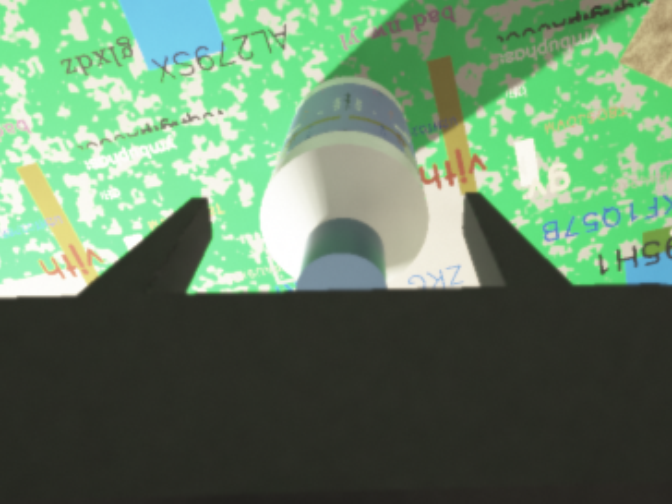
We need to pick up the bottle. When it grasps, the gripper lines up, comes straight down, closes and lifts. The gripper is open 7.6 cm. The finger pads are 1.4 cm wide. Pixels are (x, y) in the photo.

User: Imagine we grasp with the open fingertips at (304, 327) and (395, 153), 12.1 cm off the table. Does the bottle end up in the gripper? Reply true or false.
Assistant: true
